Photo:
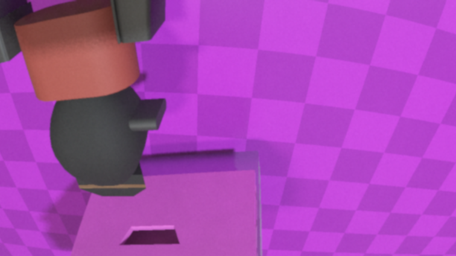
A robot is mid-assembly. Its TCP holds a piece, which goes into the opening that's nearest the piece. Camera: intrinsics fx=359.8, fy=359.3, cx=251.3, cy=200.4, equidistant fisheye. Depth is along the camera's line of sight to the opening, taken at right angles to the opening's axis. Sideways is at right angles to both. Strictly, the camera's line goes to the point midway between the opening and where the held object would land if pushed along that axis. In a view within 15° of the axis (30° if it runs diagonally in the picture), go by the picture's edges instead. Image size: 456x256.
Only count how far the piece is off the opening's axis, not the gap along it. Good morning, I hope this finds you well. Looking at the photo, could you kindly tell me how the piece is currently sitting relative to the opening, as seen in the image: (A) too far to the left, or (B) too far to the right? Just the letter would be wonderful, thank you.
A

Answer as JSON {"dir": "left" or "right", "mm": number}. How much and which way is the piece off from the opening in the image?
{"dir": "left", "mm": 4.5}

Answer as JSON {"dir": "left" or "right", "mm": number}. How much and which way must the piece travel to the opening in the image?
{"dir": "right", "mm": 4.5}

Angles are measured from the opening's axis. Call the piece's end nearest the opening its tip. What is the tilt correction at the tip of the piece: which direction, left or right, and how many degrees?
Right, 6°

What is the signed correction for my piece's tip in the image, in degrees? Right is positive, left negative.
6°

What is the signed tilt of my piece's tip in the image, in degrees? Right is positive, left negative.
-6°

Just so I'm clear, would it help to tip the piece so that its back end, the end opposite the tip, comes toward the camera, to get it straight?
Yes

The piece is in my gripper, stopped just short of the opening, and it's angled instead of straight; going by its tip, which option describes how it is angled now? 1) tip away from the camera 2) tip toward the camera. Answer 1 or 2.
2

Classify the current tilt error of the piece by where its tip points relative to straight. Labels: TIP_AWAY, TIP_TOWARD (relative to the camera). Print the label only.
TIP_TOWARD

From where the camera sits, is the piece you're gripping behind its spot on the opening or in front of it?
Behind
